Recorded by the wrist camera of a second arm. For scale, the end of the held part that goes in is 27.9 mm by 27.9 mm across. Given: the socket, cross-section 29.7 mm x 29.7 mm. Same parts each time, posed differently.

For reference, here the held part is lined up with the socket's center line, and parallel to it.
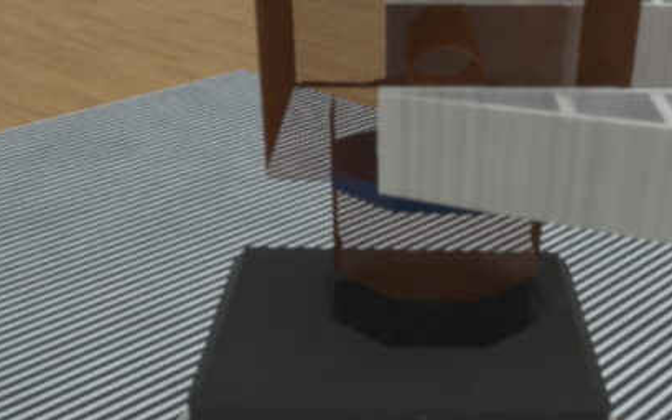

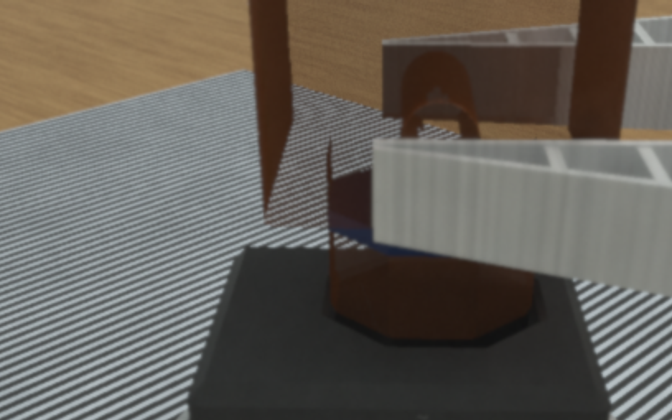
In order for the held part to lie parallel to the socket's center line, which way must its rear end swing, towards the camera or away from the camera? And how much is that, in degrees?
0 deg

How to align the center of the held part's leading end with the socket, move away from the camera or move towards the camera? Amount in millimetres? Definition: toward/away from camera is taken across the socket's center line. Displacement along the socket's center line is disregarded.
0 mm
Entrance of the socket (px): [434, 296]
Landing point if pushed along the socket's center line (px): [430, 297]
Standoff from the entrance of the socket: 0 mm

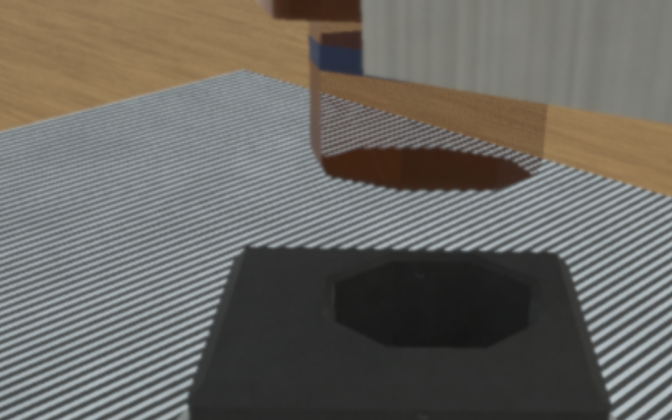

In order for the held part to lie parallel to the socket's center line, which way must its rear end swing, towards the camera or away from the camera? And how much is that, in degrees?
Towards, 7 deg

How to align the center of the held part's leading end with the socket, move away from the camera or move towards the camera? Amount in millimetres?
Away, 6 mm
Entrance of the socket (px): [434, 296]
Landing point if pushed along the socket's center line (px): [420, 314]
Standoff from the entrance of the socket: 21 mm

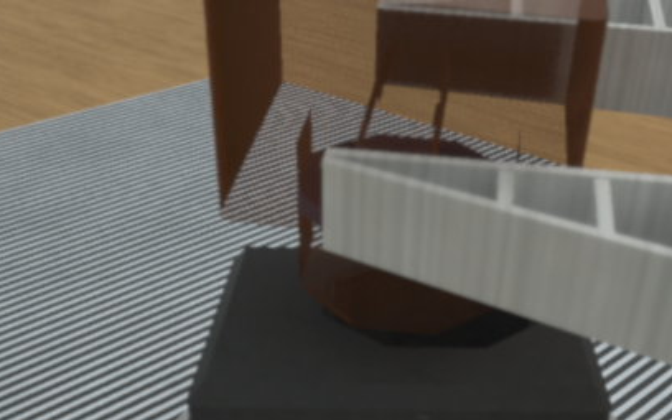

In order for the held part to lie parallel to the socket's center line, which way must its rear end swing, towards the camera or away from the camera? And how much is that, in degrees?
Away, 7 deg

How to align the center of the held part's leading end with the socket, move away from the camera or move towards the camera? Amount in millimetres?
Away, 1 mm
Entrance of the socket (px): [434, 296]
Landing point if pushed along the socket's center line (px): [403, 297]
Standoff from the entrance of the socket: 3 mm

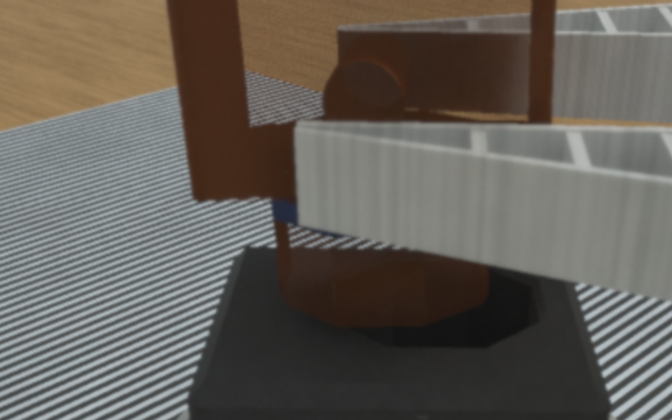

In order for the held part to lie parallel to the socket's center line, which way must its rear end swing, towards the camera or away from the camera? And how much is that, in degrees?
Towards, 5 deg

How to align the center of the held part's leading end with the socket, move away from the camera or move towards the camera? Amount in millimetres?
Away, 4 mm
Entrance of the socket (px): [434, 296]
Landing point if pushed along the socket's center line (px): [387, 308]
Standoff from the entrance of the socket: 3 mm

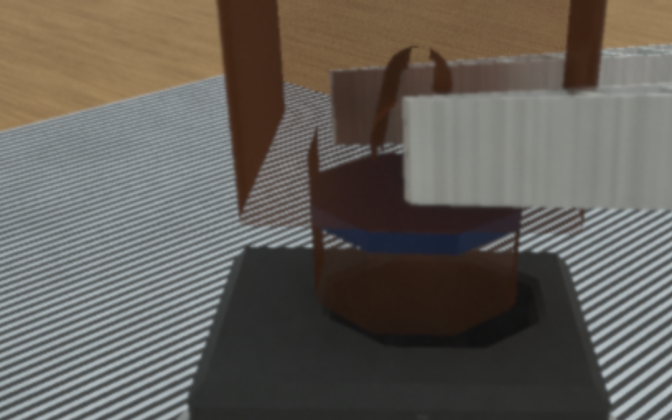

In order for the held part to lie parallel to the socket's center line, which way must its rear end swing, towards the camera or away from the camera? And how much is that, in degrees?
Away, 2 deg

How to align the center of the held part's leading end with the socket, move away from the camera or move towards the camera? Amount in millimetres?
Towards, 1 mm
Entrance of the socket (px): [434, 296]
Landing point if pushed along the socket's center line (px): [416, 293]
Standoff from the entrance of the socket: 1 mm

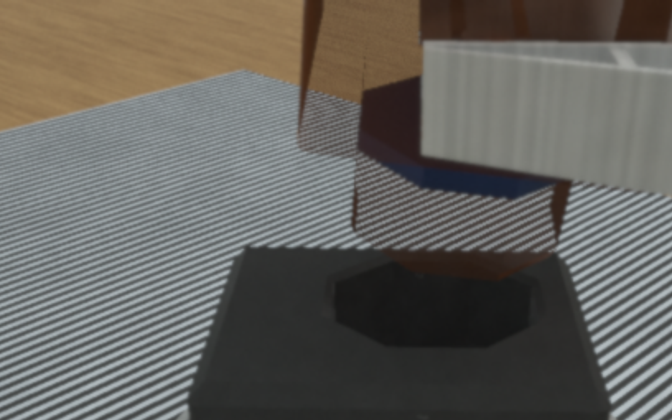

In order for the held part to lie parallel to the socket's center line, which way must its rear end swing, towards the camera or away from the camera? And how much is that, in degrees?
Away, 8 deg

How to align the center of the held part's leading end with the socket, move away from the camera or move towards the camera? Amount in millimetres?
0 mm
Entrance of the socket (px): [434, 296]
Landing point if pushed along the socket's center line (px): [449, 296]
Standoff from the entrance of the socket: 11 mm

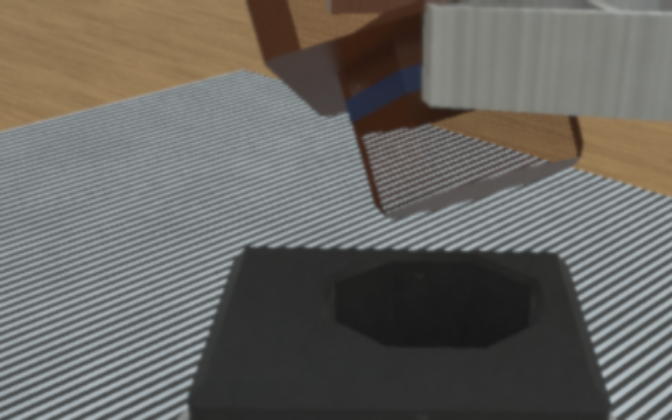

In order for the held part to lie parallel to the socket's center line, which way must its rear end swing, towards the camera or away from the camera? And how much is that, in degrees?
Towards, 24 deg

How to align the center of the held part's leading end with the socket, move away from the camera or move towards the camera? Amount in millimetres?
Away, 2 mm
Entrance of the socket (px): [434, 296]
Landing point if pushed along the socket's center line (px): [475, 302]
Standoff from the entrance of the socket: 17 mm
